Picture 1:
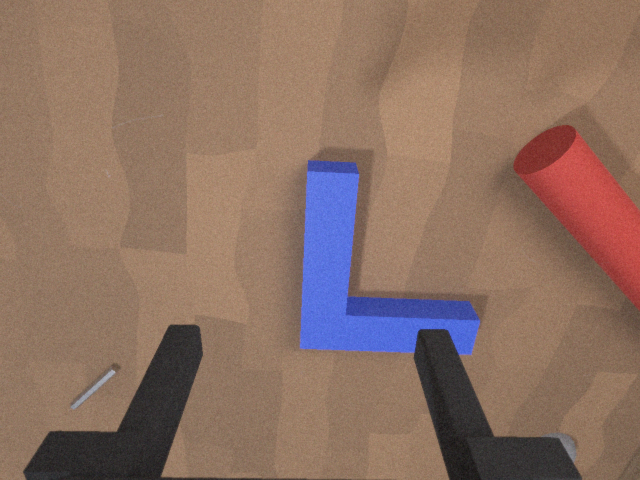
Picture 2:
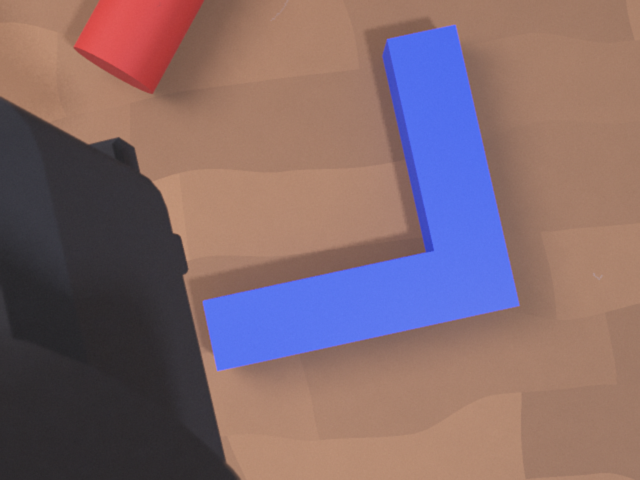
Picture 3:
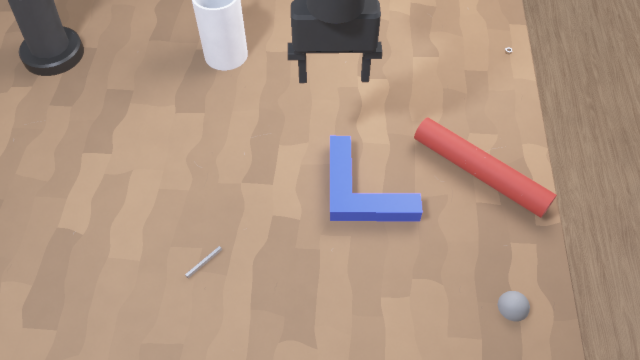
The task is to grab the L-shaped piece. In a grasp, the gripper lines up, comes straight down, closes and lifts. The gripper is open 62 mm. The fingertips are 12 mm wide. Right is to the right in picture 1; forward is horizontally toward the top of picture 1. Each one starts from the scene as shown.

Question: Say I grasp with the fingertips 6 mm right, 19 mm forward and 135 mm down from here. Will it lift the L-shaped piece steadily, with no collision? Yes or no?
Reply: No

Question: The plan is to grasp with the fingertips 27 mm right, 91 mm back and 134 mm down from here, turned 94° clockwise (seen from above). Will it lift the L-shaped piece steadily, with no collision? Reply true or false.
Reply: true

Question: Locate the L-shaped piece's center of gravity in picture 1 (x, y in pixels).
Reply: (361, 289)

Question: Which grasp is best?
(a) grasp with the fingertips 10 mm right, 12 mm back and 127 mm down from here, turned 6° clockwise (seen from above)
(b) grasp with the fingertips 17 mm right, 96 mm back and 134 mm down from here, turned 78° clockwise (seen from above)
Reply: (a)

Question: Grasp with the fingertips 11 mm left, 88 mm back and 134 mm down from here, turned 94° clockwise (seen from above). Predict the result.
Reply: A finger hits the L-shaped piece on the way in.

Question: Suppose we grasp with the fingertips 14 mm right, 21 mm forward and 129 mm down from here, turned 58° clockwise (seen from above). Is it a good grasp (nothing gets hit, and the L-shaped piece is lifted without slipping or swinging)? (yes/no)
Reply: no

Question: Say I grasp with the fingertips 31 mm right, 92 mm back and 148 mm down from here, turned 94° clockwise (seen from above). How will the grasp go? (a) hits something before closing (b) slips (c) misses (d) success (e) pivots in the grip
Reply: a

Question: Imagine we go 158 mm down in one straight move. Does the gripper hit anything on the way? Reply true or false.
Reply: true

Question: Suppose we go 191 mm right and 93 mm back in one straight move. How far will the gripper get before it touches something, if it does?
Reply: All the way

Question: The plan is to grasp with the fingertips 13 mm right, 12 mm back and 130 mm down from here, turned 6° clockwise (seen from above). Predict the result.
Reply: It's held firmly, and lifts cleanly.

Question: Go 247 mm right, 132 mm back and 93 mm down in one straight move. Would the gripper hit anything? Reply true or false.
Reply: false

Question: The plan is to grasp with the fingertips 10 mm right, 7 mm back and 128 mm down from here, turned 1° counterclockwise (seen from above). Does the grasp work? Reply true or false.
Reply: true
